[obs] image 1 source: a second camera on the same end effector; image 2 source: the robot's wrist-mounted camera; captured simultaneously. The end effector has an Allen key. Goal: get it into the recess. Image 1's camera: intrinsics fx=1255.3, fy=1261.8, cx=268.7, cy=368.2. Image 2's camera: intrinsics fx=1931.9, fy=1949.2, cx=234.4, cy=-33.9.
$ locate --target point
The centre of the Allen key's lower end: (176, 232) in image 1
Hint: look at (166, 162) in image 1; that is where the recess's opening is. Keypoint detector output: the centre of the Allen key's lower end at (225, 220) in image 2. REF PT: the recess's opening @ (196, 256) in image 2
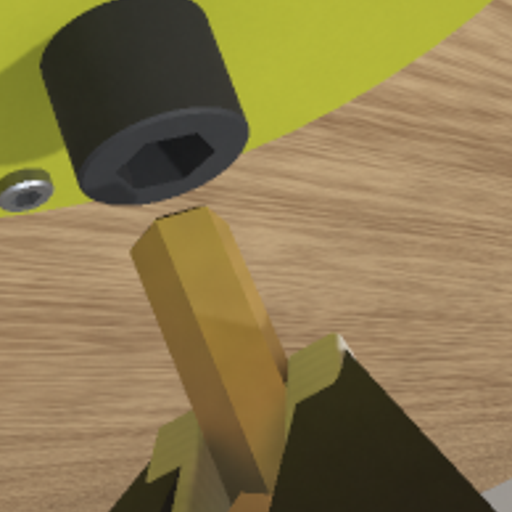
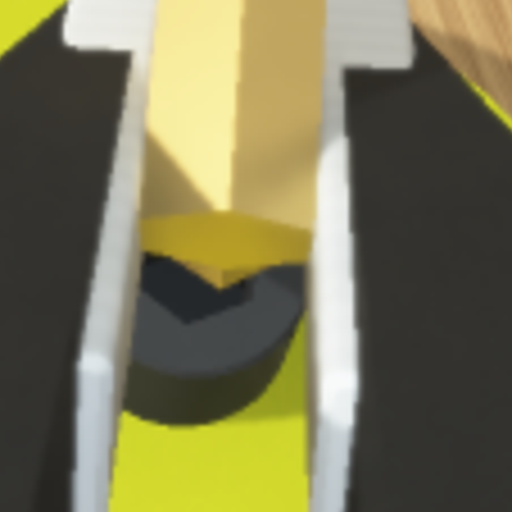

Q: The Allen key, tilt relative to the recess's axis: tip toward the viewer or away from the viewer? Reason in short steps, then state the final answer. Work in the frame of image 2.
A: If it were straight, the Allen key would be seen about 22° from end-on
It's seen about 18° from end-on
Its back end leans 22 - 18 = 4° toward the viewer, so its tip points away from the viewer
=> away

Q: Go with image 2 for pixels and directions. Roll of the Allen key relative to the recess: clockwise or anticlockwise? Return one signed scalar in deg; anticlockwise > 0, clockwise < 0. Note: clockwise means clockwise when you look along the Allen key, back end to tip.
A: 4

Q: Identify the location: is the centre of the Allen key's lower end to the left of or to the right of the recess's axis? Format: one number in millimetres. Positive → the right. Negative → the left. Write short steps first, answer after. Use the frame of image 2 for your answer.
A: Tip at (225, 220), recess at (196, 256)
Gap along the axis ≈ 7.0 mm
Pushed straight in, it lands at (215, 256)
Its miss has a component of 18.9 px to the right
Scale that way ≈ 13.95 px/mm
Offset = 18.9 / 13.95 = 1.4 mm
=> 1.4

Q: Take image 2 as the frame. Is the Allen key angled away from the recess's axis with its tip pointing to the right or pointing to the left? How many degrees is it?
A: right, 3°

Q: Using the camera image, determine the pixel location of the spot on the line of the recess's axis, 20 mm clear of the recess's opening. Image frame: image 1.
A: (233, 349)

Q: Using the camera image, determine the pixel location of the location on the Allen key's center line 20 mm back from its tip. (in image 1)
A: (254, 416)

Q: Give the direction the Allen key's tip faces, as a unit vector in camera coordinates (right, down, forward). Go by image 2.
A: [-0.03, 0.42, 0.91]

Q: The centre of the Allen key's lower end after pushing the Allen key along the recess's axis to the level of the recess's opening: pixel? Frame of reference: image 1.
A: (154, 168)

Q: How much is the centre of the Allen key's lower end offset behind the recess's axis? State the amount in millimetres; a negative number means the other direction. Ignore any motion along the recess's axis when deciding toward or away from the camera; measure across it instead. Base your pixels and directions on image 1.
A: 0.6

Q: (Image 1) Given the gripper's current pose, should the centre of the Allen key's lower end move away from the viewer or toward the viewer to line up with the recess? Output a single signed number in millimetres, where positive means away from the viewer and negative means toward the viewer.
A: -0.6
